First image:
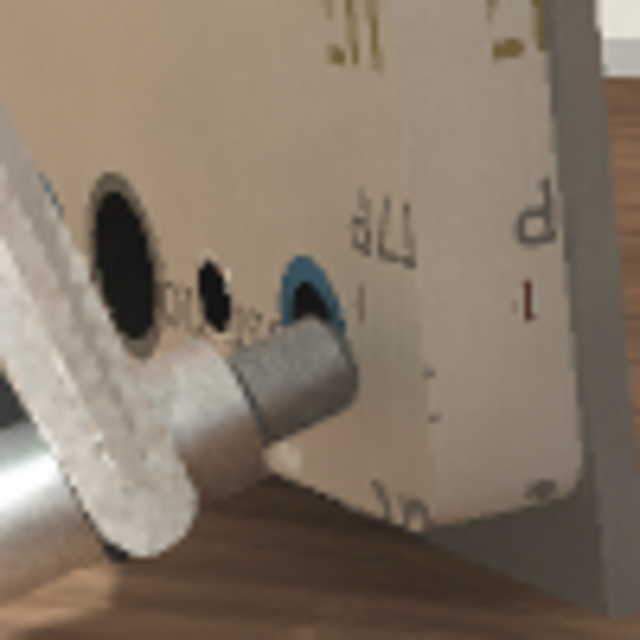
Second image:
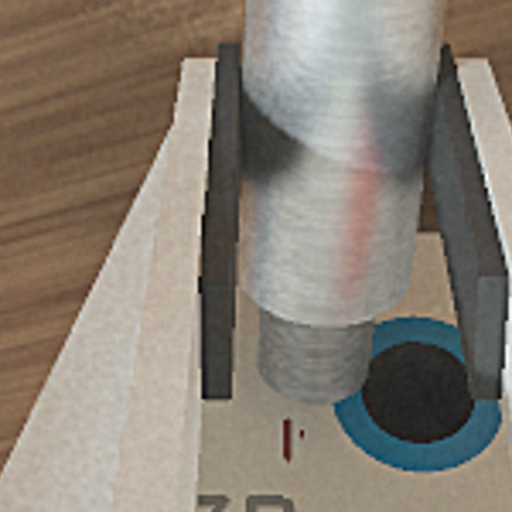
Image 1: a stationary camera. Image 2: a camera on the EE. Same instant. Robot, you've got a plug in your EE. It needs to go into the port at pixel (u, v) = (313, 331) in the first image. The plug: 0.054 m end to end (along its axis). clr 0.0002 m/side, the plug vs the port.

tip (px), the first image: x=342, y=355
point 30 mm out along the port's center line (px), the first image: x=61, y=382
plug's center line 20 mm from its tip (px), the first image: x=179, y=433
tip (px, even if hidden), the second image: x=311, y=375
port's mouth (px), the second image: x=418, y=391
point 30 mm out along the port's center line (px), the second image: x=442, y=203
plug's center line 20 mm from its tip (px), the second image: x=326, y=213
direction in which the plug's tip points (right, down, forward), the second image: [-0.05, 0.86, 0.51]
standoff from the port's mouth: 2 mm
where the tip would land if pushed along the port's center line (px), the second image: x=311, y=384
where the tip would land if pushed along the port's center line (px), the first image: x=356, y=352
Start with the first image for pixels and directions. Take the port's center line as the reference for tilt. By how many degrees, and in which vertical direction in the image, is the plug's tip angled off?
13° up
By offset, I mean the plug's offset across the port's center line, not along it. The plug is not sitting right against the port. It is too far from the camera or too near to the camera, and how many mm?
Too near to the camera, by 10 mm.
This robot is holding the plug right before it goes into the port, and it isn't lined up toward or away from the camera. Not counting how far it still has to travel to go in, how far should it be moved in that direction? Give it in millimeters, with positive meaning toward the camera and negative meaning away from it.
-10 mm
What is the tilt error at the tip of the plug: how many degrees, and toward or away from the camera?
7° toward the camera
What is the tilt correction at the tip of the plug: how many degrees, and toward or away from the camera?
7° away from the camera
